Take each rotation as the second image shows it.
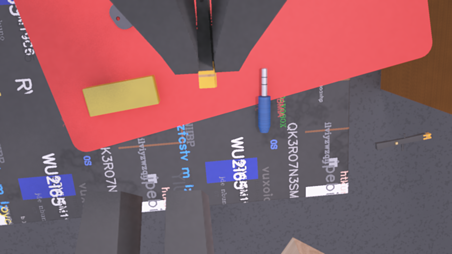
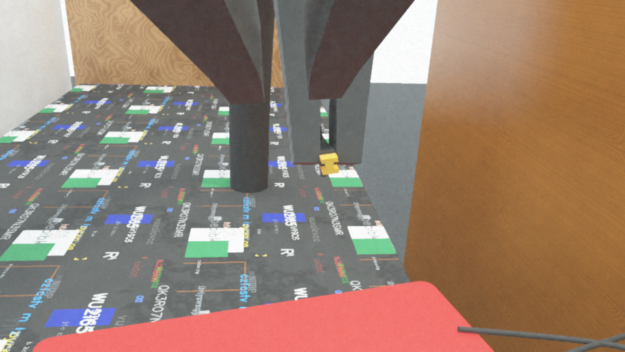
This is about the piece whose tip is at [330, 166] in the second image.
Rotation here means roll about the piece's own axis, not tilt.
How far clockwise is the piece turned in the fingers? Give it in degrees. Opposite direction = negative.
-9
